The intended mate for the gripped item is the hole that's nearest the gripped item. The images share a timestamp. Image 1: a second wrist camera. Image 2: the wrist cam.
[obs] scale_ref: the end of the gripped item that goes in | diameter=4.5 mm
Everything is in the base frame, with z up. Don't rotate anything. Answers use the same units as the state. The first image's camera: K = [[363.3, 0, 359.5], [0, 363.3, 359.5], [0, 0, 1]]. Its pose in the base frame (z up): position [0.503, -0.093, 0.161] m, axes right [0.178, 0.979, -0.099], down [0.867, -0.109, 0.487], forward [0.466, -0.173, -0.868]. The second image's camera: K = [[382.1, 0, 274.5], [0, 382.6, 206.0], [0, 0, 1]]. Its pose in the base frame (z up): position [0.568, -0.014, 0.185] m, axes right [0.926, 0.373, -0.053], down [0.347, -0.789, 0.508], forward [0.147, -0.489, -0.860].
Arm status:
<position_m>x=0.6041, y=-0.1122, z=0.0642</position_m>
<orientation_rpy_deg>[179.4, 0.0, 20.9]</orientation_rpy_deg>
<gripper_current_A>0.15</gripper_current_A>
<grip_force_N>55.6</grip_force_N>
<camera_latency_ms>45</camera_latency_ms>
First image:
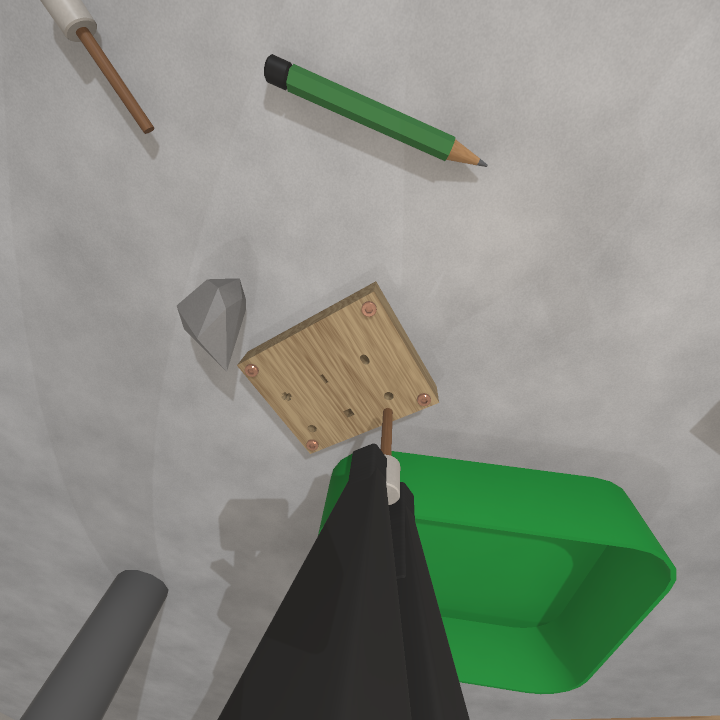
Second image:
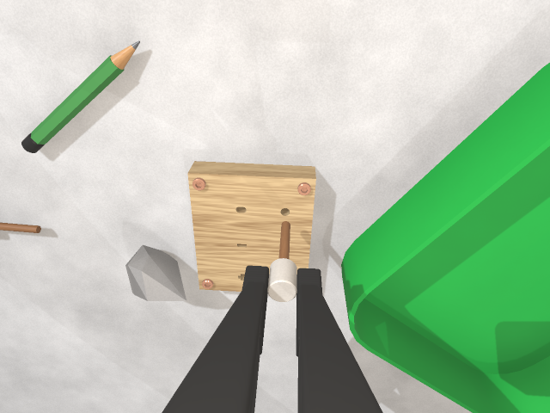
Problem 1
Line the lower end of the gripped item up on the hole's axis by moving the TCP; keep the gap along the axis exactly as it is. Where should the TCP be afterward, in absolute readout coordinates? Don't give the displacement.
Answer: x=0.6033, y=-0.1121, z=0.0642
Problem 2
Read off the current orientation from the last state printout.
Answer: [179.4, 0.0, 20.9]
